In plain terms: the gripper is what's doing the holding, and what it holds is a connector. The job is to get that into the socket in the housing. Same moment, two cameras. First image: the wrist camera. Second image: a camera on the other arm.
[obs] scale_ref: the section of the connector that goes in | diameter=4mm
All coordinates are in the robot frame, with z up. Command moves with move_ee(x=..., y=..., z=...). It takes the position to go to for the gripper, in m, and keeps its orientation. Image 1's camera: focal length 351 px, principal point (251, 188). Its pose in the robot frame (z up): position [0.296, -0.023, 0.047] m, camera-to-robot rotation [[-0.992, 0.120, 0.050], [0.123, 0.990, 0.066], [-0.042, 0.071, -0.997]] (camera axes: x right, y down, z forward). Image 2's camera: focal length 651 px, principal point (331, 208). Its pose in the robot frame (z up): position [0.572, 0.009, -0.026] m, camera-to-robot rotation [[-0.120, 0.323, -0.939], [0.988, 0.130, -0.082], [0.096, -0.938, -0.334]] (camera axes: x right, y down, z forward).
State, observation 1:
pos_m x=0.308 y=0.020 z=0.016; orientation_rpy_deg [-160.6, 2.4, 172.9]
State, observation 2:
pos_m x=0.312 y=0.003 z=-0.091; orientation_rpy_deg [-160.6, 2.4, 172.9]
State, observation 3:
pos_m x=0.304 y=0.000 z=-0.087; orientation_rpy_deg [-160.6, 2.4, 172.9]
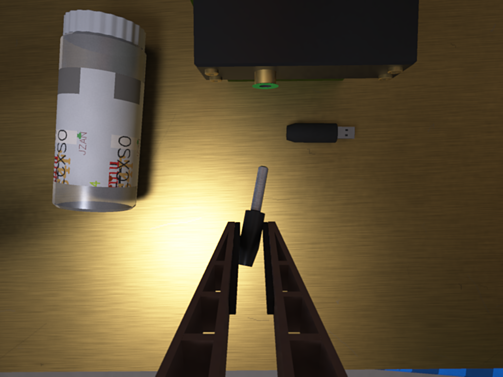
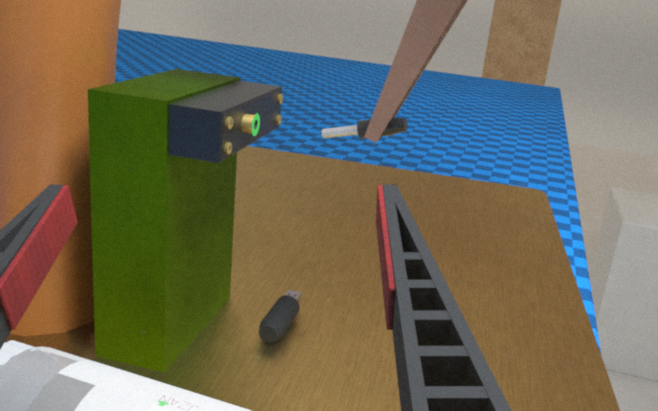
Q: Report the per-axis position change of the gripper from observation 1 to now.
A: x=-0.004 y=-0.020 z=-0.103
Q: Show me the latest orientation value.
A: [-160.6, 2.4, 172.9]
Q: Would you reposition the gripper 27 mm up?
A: move_ee(x=0.304, y=0.000, z=-0.060)
